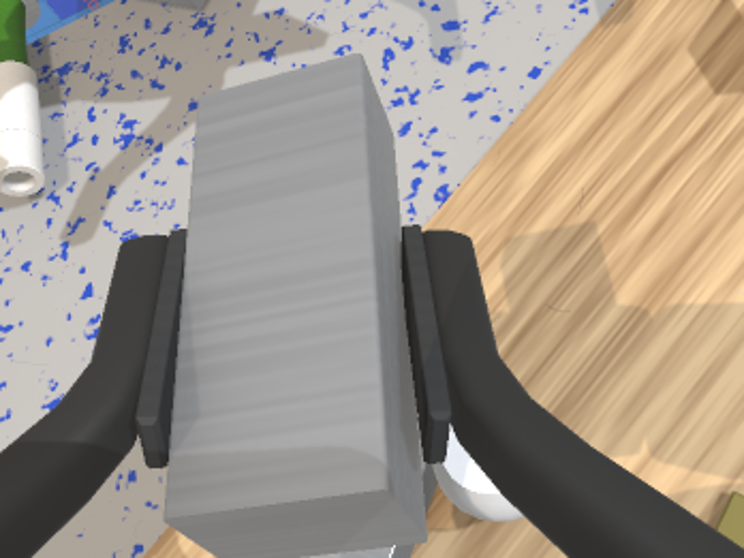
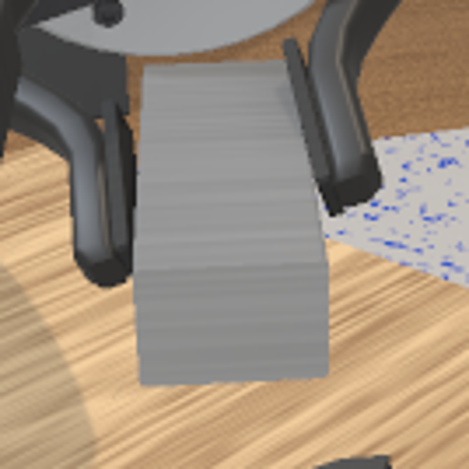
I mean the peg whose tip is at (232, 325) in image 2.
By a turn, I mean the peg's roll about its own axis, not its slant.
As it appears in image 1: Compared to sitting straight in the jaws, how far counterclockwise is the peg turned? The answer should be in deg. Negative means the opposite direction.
+18
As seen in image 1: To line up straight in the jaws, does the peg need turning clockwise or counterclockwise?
clockwise
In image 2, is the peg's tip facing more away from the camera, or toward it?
toward
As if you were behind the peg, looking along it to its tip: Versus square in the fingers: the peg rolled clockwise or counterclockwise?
counterclockwise
